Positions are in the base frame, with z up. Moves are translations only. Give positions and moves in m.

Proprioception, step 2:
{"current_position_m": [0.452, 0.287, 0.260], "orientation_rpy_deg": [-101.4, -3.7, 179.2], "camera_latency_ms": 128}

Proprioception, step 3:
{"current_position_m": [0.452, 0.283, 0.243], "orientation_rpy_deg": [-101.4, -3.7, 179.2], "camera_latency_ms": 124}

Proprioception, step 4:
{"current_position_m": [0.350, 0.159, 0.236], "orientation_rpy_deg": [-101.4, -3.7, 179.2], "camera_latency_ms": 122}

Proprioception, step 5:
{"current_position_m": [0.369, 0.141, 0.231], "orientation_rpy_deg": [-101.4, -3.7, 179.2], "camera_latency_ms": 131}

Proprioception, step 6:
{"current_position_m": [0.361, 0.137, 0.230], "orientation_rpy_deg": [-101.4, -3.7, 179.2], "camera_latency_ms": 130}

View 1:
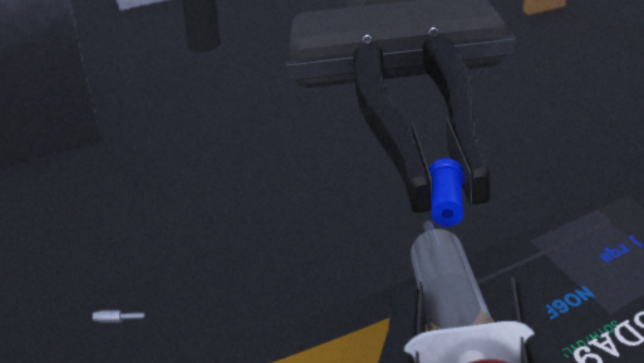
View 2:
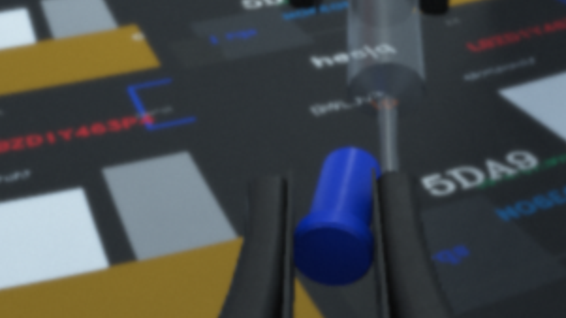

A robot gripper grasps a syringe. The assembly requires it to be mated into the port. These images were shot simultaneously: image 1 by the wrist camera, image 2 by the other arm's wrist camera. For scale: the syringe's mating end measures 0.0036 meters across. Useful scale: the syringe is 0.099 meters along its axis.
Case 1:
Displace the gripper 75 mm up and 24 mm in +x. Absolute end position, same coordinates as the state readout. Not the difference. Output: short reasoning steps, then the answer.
Now at [0.361, 0.137, 0.230]
Move by [0.024, 0.000, 0.075]
x: 0.361 + 0.024 = 0.385
y: 0.137 + 0.000 = 0.137
z: 0.230 + 0.075 = 0.305
=> [0.385, 0.137, 0.305]

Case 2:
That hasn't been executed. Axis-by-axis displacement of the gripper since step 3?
[-0.091, -0.146, -0.013]

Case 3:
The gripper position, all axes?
[0.361, 0.137, 0.230]
